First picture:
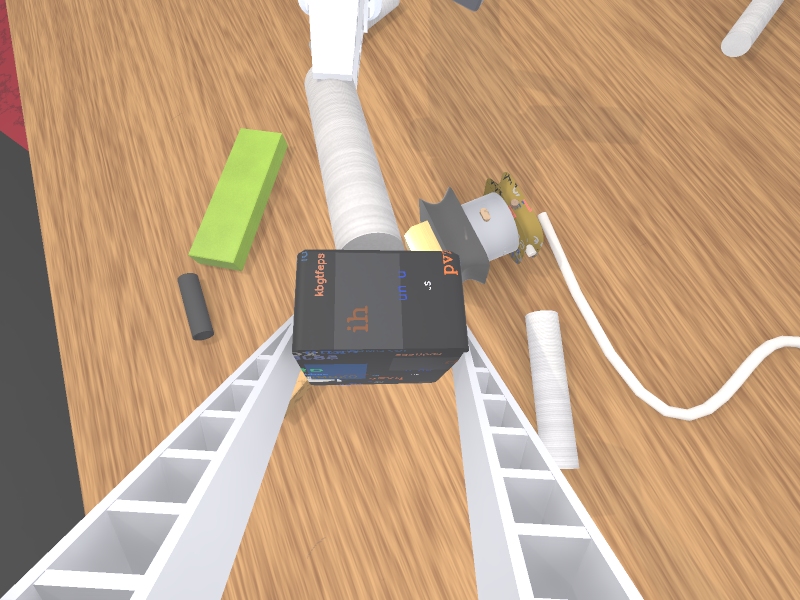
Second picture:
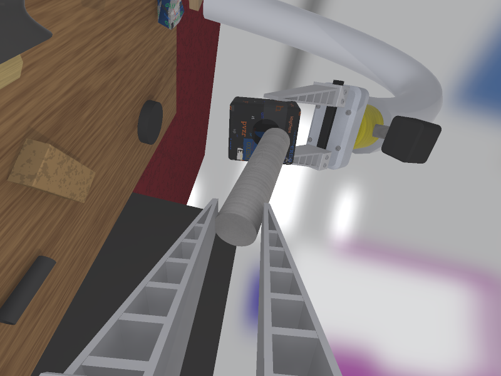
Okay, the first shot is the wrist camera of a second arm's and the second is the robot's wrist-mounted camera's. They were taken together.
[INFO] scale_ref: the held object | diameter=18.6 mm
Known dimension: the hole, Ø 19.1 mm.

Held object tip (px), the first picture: (371, 255)
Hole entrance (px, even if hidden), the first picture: (381, 282)
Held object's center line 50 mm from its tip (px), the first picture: (343, 141)
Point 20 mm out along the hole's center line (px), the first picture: (380, 222)
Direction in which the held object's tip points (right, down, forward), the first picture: [0.23, 0.82, -0.52]
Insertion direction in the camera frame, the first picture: [0.04, 0.94, -0.35]
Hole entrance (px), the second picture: (265, 133)
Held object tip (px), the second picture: (275, 141)
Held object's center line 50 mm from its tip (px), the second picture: (256, 183)
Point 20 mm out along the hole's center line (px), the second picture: (265, 142)
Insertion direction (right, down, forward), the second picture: [0.05, -0.46, 0.89]
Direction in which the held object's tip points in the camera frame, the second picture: [0.27, -0.57, 0.77]
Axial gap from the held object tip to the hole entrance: 0.0049 m
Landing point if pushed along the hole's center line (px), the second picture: (275, 138)
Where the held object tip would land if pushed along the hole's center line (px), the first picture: (371, 272)
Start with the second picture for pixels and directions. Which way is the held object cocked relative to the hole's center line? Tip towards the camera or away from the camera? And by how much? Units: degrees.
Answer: Towards, 8 deg
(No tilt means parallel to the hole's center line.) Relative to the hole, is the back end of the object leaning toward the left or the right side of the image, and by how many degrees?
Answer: Toward the left side, 14 degrees
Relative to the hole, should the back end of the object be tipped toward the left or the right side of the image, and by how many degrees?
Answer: Toward the right side, 14 degrees
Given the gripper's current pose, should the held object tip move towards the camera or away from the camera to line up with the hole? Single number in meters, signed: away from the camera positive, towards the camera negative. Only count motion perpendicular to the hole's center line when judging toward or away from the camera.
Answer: -0.0042
